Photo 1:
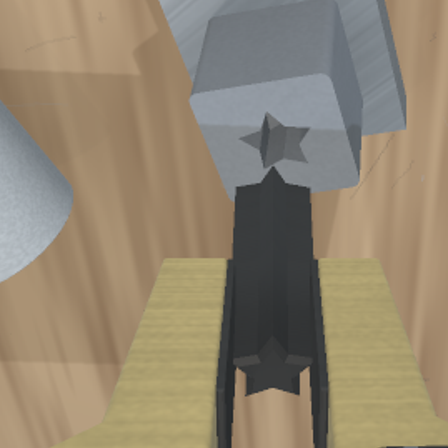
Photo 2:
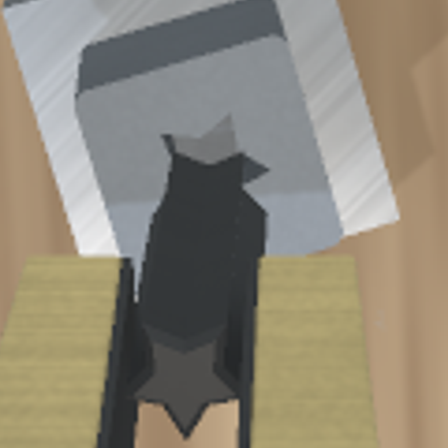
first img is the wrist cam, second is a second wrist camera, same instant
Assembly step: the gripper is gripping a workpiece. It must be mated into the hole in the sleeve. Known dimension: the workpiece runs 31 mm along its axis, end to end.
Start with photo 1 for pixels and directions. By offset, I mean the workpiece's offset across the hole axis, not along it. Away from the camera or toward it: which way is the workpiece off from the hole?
away
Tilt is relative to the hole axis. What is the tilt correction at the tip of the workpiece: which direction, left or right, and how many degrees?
Right, 4°
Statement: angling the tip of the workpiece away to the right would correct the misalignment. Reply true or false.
true
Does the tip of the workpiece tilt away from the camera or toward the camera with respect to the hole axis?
Away
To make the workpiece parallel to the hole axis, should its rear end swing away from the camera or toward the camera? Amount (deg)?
Away, 7°
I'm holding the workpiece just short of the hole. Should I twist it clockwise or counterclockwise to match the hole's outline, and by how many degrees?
Counterclockwise, 16 degrees.
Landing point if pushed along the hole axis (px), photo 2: (206, 161)
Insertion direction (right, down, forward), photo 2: [-0.09, -0.15, 0.98]
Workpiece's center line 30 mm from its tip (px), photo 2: (185, 372)
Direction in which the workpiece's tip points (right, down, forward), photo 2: [0.00, -0.26, 0.96]
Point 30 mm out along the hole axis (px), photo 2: (222, 287)
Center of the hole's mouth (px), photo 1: (277, 142)
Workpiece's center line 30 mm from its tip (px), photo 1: (272, 366)
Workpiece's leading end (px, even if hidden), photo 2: (210, 193)
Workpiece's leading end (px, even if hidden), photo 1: (273, 194)
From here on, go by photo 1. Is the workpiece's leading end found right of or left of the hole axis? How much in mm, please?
Right, 0.3 mm
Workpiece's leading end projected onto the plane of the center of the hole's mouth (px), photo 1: (279, 146)
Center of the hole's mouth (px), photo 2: (209, 169)
